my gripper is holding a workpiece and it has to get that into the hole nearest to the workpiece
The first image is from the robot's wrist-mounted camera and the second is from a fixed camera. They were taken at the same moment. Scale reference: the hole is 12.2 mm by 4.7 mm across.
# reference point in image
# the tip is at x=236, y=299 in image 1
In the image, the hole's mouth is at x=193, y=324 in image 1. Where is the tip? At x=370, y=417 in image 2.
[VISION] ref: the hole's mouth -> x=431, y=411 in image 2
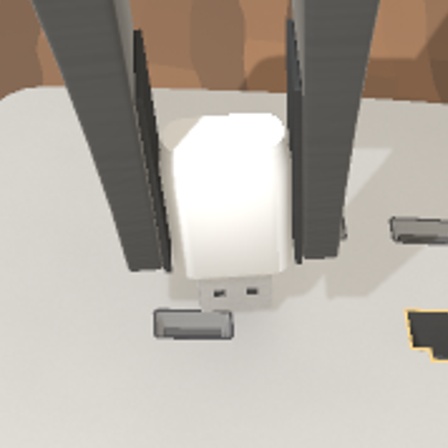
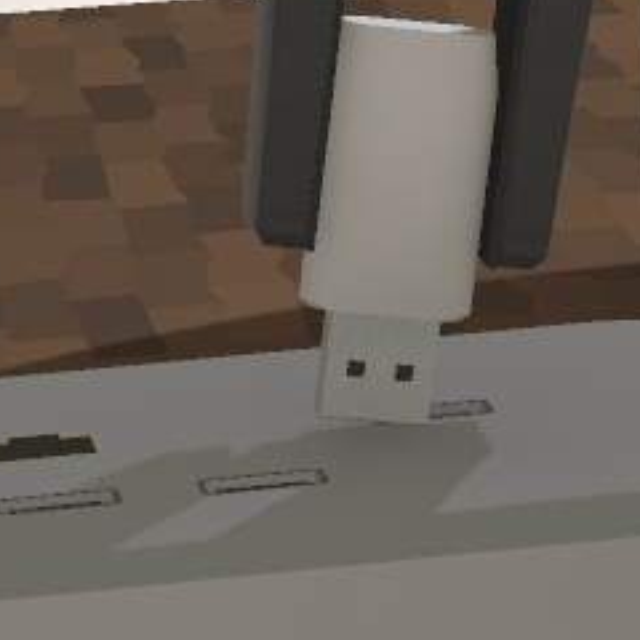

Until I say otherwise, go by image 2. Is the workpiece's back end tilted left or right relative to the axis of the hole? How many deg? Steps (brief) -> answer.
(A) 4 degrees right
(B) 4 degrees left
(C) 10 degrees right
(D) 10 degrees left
Tip at x=370, y=417
30 mm back along its center line: x=403, y=146
If it were straight, that would be at x=354, y=146
The difference has a component of 49.2 px right
At about 9.32 px/mm, that's 49.2 / 9.32 = 5.3 mm
Its back end leans asin(5.3 / 30) = 10° that way, so its tip points left
So: C
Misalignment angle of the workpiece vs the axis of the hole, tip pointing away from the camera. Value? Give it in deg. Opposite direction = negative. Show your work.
If it were straight, the workpiece would be seen about 75° from end-on
It's seen about 77° from end-on
Its back end leans 77 - 75 = 2° farther from the camera, so its tip points closer to the camera
So: -2
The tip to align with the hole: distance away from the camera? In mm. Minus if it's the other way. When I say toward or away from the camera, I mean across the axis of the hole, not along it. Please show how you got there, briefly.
Image 2: tip at x=370, y=417, hole at x=431, y=411
Image 1: tip at x=236, y=299, hole at x=193, y=324
Let g be the gap along the axis, d the offset away from image 2's camera, and s the offset to the right in image 2
s ≈ -6.6 mm
In image 2 it looks -0.3 mm out along the axis: 0.97 g + 0.26 d = -0.3
In image 1 it looks 5.6 mm out along the axis: 0.54 g - 0.84 d - 0.05 s = 5.6
Solving: g = 1.2 mm, d = -5.5 mm
So: 5.5
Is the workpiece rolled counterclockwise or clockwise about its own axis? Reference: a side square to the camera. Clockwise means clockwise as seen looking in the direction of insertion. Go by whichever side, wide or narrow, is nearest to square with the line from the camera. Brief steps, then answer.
Across its tip, its midline runs from x=316, y=412 to x=424, y=422
Square to the camera, that would run from x=315, y=410 to x=425, y=424
So it's rolled about 10° counterclockwise
So: Counterclockwise
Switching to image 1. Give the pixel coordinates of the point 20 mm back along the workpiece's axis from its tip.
x=231, y=230
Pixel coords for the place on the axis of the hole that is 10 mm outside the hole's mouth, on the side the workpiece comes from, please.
x=200, y=290
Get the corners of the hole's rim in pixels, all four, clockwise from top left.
x=156, y=311, x=229, y=312, x=231, y=336, x=157, y=336
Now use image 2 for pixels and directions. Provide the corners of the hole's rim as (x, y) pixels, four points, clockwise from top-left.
x=372, y=411, x=481, y=401, x=490, y=411, x=379, y=422
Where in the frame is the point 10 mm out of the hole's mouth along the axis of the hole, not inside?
x=426, y=323
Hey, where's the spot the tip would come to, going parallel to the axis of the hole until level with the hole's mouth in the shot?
x=371, y=428
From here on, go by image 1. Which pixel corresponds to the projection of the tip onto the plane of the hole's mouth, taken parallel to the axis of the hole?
x=235, y=303
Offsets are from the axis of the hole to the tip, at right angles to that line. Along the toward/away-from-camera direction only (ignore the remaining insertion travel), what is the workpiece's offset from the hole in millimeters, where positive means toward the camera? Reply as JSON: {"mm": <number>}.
{"mm": -6.0}
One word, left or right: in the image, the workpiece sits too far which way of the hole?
right
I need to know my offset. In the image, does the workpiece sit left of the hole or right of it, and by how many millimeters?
Right of it, 6.1 mm
